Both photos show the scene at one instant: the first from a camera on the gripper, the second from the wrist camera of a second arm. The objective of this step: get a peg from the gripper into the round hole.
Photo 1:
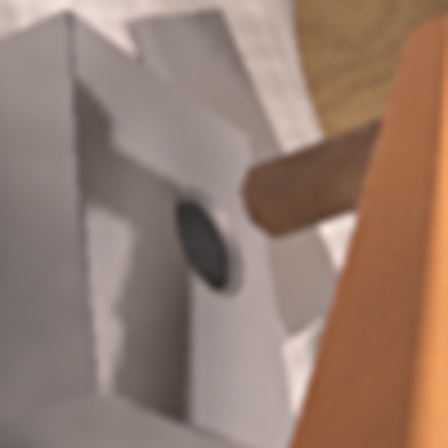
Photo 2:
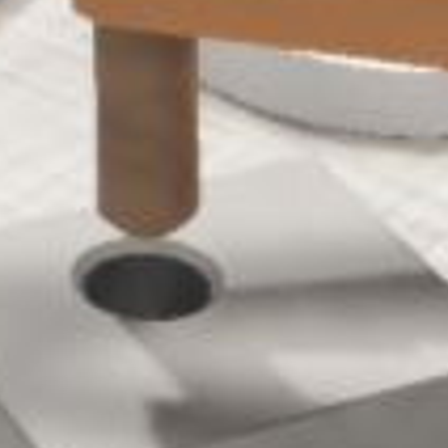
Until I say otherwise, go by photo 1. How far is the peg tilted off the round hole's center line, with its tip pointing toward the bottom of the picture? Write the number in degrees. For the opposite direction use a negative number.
-2
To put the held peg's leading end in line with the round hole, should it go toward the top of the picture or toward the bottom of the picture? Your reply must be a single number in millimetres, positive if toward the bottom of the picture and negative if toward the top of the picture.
2.0
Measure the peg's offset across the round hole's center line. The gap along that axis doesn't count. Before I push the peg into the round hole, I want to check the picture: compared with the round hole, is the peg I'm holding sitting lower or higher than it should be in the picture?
higher
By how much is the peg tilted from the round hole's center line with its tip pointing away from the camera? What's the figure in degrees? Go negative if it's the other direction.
-5
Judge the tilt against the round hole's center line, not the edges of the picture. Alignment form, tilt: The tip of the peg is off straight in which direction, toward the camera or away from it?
The tip is off straight by 5° toward the camera.
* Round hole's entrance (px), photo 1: (210, 242)
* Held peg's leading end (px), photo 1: (253, 207)
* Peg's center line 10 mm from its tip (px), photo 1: (332, 178)
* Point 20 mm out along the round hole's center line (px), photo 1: (360, 183)
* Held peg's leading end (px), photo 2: (148, 222)
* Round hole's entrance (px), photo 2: (147, 277)
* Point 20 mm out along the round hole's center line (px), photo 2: (161, 85)
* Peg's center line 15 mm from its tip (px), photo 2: (146, 69)
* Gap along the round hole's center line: 7.2 mm
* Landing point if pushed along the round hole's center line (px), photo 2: (143, 290)
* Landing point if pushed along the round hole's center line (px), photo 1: (200, 227)
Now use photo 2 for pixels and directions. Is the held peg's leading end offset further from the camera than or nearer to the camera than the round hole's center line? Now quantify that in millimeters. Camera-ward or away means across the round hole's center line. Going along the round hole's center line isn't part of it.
Nearer, 2.1 mm
